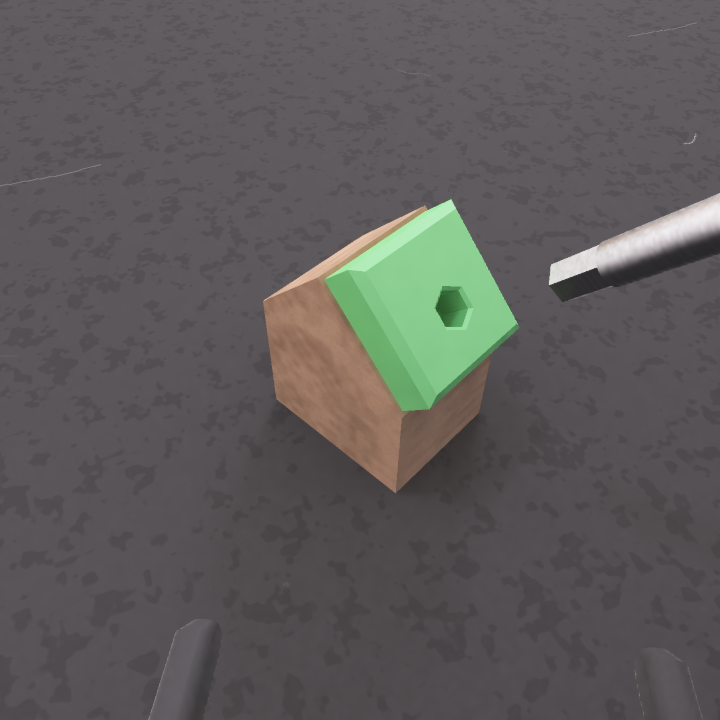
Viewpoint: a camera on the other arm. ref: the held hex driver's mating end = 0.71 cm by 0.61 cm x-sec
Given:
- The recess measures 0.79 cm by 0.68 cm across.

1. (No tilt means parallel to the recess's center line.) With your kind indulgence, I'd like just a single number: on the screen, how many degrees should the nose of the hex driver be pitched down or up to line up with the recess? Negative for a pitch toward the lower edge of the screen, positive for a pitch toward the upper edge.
+4.7°
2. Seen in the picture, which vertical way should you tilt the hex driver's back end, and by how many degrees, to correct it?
Down, 4.7°
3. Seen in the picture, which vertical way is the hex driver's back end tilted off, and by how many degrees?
Up, 4.7°
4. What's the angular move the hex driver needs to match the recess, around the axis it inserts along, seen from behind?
9.6 degrees clockwise
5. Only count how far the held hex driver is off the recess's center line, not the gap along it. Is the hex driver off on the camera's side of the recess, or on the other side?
the other side
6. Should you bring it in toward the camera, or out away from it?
In toward the camera
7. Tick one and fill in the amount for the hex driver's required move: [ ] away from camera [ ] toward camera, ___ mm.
Toward camera, 3.1 mm
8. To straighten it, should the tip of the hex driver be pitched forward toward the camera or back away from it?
The tip should be pitched forward toward the camera.
